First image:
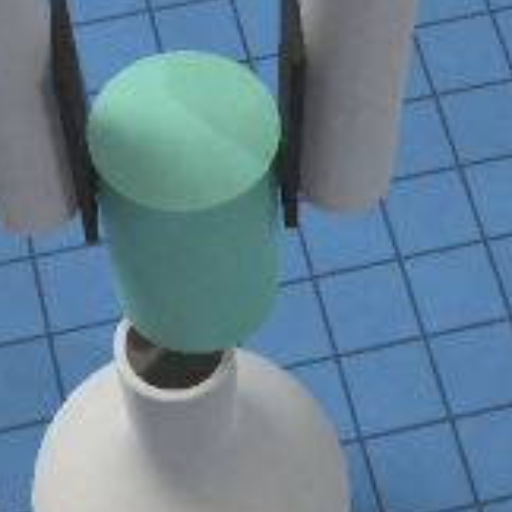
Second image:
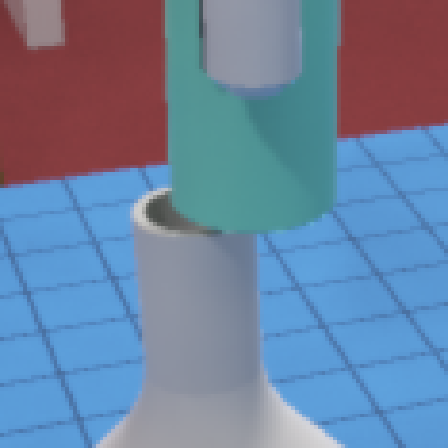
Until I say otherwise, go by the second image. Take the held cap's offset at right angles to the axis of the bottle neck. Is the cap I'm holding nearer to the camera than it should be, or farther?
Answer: It's nearer than it should be.
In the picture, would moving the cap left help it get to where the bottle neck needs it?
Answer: Yes
